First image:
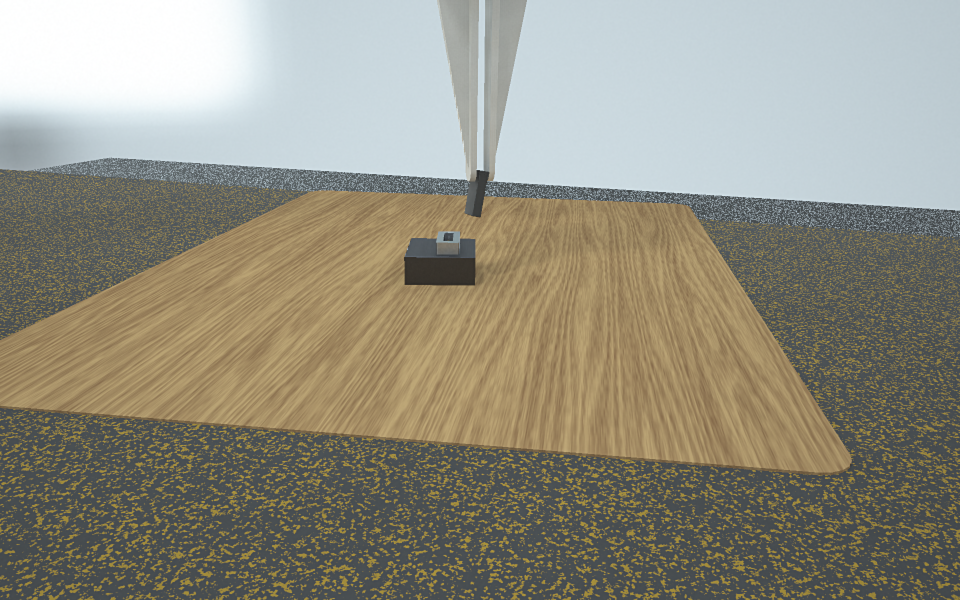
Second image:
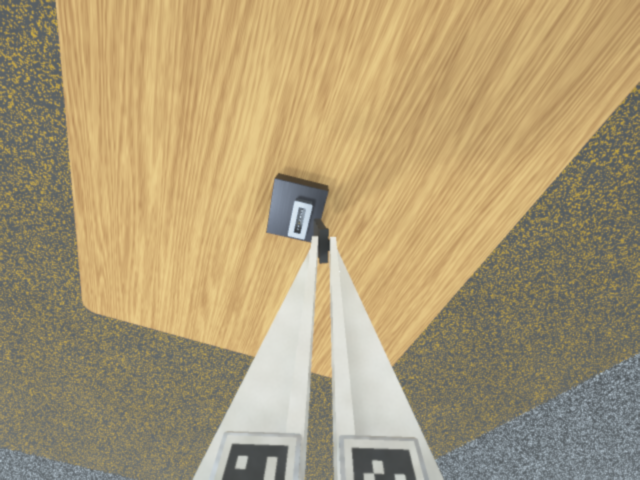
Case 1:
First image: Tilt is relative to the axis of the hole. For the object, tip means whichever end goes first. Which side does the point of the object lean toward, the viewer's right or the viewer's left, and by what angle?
The viewer's left, 10°
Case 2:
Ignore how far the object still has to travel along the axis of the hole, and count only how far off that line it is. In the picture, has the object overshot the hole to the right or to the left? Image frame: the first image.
It has overshot to the right.
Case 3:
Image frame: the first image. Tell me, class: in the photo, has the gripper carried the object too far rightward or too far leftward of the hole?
It has carried it too far rightward.
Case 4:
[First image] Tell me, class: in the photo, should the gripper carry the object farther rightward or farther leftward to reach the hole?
It should carry it farther leftward.
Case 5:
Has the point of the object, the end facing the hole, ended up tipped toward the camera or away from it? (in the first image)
Toward the camera
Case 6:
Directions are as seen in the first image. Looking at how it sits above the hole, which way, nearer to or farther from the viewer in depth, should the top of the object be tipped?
Toward the viewer
